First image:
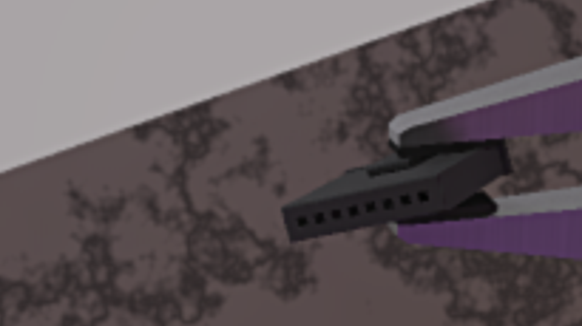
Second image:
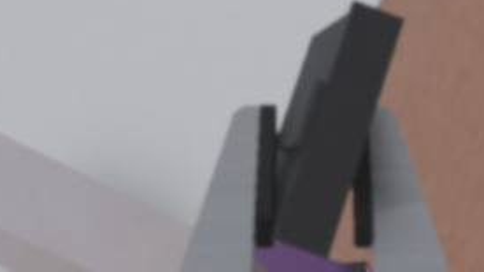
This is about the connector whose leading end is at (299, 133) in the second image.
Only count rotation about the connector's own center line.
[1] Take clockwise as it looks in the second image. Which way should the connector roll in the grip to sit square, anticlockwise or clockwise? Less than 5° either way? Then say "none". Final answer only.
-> anticlockwise
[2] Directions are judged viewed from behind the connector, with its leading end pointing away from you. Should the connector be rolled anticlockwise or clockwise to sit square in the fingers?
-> anticlockwise
